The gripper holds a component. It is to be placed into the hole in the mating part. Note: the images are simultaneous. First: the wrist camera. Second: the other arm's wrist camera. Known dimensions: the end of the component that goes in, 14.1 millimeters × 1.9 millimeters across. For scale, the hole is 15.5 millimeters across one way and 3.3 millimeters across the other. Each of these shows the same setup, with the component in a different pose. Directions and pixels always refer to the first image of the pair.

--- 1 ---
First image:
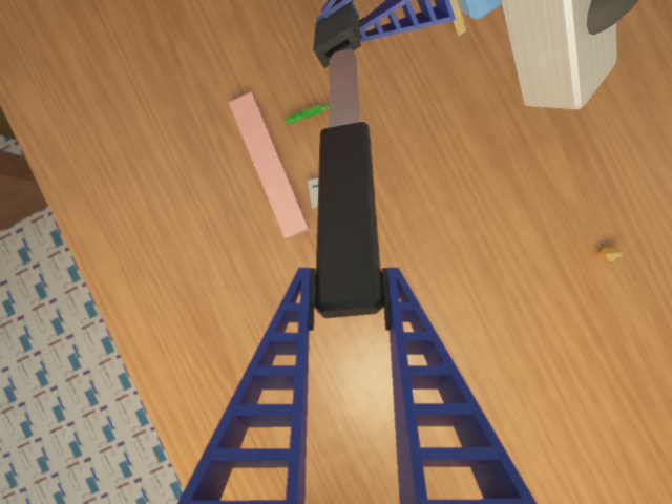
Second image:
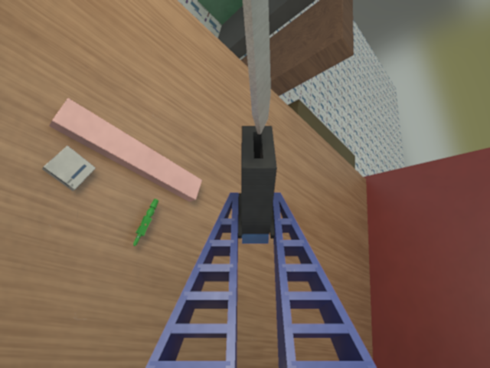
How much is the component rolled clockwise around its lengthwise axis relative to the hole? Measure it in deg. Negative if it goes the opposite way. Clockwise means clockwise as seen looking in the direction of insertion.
+18

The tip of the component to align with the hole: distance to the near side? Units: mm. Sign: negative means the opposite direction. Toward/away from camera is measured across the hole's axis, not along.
-3.3

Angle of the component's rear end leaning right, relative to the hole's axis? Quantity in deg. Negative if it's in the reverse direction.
+1

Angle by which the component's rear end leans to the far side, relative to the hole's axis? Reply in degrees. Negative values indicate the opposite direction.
+6
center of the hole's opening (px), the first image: (336, 48)
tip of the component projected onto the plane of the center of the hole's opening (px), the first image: (342, 42)
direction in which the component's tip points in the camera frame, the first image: [0.00, -0.84, 0.55]

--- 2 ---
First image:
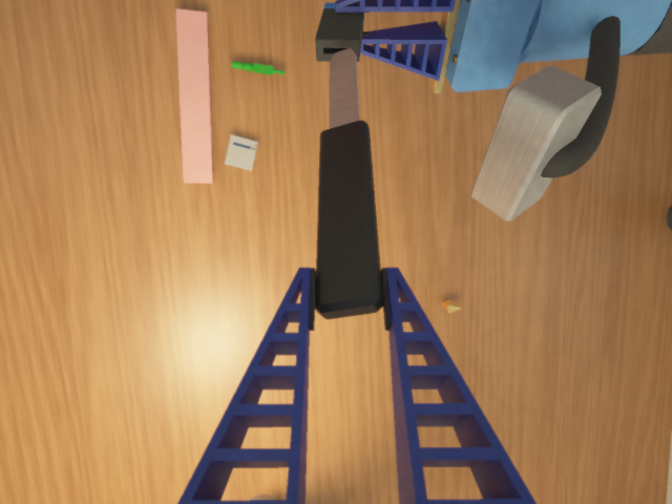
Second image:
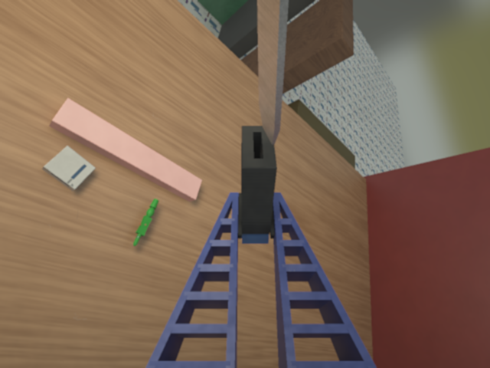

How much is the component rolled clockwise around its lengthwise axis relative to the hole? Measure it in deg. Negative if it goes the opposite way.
-17

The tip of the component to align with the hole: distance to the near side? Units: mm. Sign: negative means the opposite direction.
-3.9

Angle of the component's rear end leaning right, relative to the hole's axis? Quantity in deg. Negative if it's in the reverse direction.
+6

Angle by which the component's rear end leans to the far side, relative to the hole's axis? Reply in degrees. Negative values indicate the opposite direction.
+2
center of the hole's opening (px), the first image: (337, 51)
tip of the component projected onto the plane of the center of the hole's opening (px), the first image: (343, 45)
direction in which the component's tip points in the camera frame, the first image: [0.00, -0.84, 0.55]

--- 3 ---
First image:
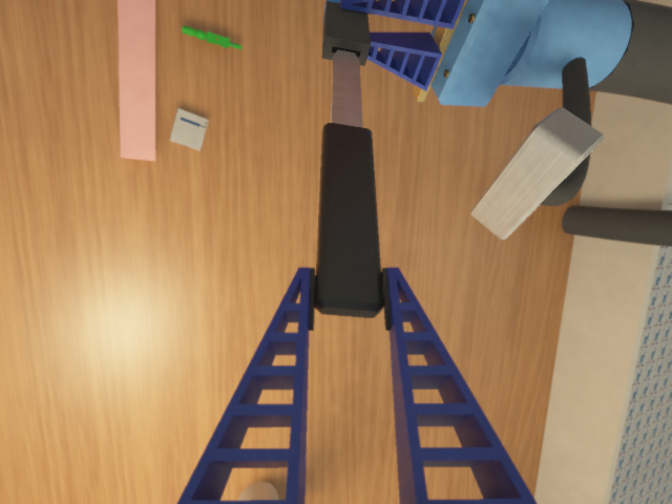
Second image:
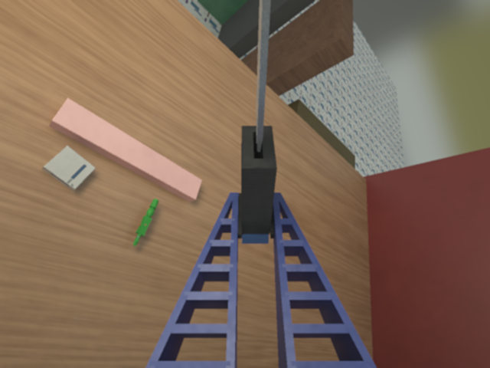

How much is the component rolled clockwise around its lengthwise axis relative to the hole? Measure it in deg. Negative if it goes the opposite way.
0

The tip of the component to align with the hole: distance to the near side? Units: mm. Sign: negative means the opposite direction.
-0.1

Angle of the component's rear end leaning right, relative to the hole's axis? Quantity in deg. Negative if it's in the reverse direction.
0

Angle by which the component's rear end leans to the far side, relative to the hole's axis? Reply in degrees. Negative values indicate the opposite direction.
0
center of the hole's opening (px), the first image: (345, 52)
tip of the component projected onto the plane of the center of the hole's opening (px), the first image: (346, 51)
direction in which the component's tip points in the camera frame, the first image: [0.01, -0.83, 0.55]

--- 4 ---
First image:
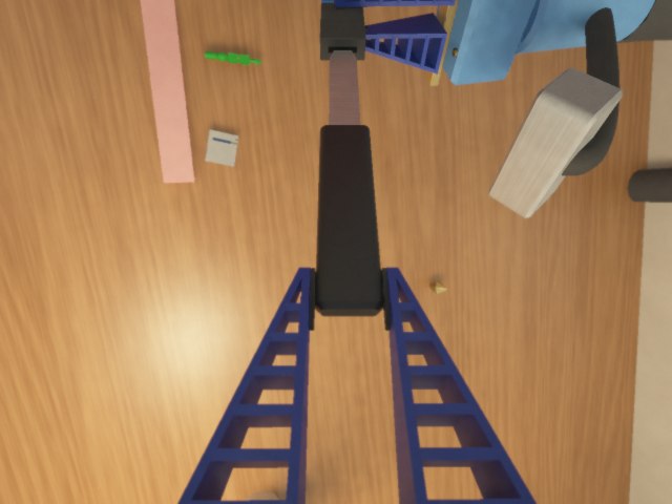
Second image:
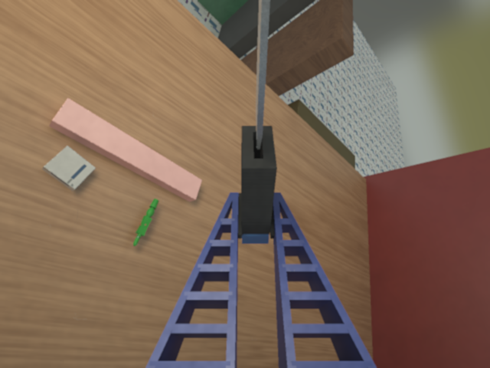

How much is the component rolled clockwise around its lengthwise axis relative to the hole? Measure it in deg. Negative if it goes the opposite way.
0

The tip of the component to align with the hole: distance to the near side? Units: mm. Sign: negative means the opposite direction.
0.0

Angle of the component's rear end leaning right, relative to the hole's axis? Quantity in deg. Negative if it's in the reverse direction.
0

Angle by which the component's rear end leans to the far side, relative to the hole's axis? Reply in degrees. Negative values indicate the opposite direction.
0
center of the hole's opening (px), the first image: (342, 49)
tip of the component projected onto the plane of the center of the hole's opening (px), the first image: (342, 49)
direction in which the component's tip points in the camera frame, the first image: [0.00, -0.84, 0.55]

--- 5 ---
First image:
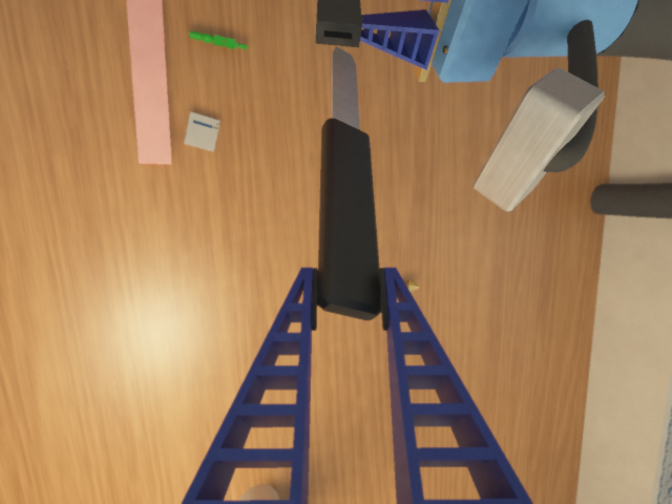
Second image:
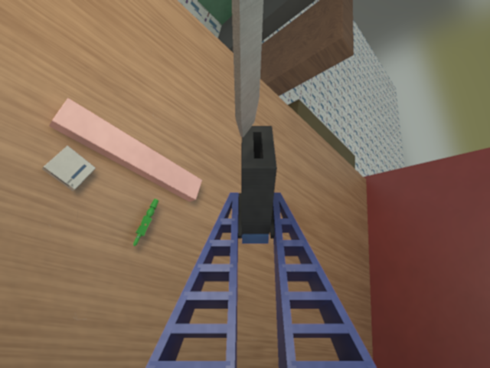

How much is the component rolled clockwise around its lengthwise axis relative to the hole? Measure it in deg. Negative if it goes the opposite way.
+24

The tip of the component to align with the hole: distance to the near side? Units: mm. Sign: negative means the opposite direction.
+4.1

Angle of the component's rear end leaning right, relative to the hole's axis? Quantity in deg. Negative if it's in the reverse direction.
0

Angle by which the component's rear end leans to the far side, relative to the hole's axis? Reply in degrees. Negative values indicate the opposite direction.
0
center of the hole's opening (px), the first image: (338, 34)
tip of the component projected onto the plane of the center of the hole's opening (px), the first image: (343, 42)
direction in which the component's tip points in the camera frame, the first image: [0.00, -0.84, 0.55]

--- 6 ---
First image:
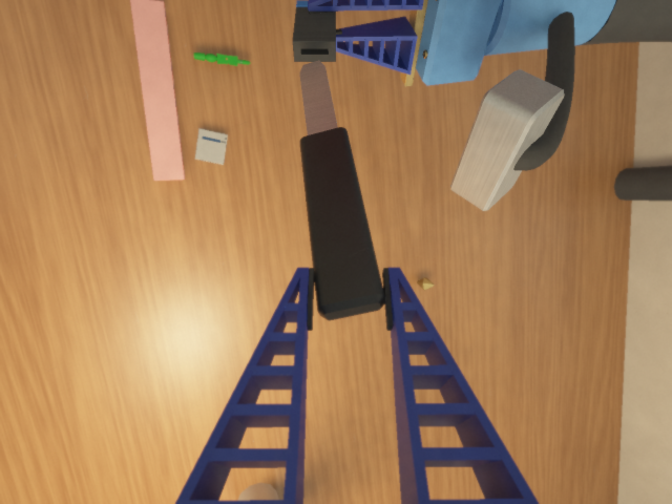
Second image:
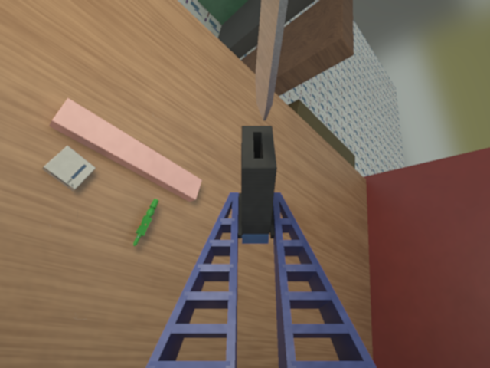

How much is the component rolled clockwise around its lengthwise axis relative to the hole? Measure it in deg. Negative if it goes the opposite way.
-12

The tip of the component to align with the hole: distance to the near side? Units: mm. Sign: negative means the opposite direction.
-0.5

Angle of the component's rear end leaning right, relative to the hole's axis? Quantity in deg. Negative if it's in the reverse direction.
+7

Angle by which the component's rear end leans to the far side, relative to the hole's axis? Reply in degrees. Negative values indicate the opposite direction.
-3
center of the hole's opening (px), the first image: (314, 51)
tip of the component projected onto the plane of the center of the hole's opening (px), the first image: (312, 50)
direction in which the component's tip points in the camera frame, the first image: [-0.12, -0.81, 0.58]
